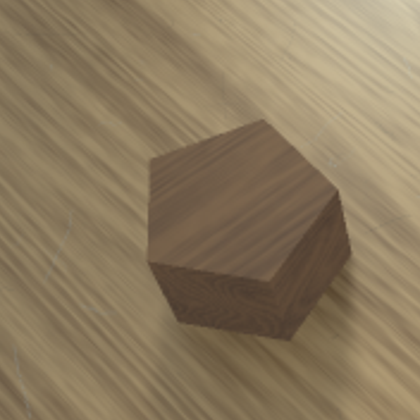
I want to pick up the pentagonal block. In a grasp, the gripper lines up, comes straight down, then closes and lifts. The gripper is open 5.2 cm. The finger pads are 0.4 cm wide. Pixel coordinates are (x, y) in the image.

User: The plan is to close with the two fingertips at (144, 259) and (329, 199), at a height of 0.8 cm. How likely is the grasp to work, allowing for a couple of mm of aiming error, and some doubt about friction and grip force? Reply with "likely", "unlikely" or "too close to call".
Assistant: likely
